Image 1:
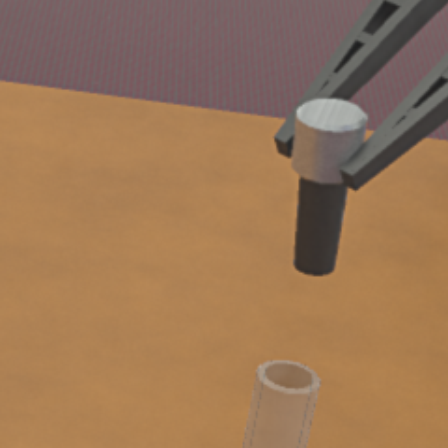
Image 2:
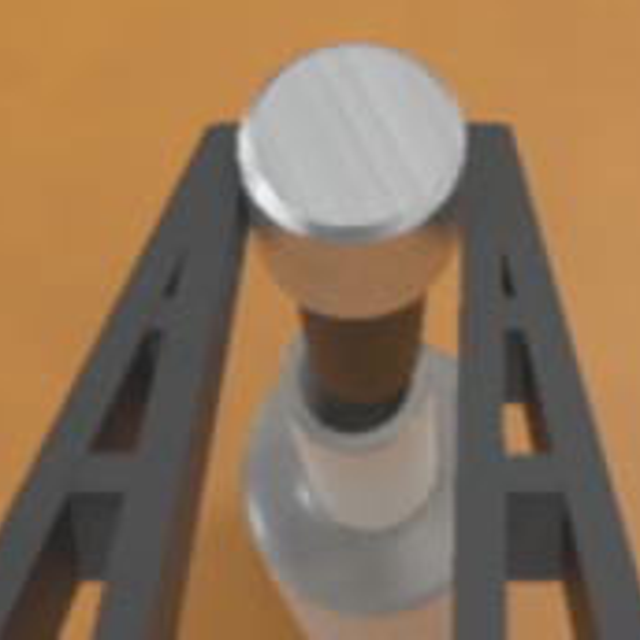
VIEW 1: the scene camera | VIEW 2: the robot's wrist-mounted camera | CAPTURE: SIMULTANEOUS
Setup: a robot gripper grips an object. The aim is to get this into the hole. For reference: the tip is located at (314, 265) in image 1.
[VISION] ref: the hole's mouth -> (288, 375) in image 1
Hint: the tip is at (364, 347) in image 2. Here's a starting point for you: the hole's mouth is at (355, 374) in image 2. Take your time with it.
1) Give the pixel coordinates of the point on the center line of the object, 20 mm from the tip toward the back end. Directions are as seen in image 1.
(322, 198)
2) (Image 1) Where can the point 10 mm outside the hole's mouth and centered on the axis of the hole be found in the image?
(295, 343)
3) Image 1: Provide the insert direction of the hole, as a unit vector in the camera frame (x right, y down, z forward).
[-0.12, 0.86, 0.49]
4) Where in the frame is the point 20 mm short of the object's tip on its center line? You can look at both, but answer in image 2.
(359, 262)
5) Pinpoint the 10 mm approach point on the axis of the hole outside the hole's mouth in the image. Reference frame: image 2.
(350, 350)
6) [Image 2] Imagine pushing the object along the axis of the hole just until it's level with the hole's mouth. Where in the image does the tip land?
(378, 423)
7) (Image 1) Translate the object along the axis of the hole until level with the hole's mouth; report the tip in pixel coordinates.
(293, 365)
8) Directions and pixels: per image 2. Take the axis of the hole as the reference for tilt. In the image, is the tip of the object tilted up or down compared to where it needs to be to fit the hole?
down
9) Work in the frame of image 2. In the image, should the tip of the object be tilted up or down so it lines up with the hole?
up
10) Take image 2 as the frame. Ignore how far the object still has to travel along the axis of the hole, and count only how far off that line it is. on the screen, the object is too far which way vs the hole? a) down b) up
a
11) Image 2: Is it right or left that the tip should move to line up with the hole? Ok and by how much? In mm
3 mm left
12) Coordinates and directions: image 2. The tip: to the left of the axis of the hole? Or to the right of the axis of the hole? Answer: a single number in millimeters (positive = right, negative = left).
3
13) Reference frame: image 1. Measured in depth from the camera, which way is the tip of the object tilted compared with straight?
Away from the camera
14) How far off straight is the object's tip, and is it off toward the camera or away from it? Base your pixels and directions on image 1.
4°, away from the camera
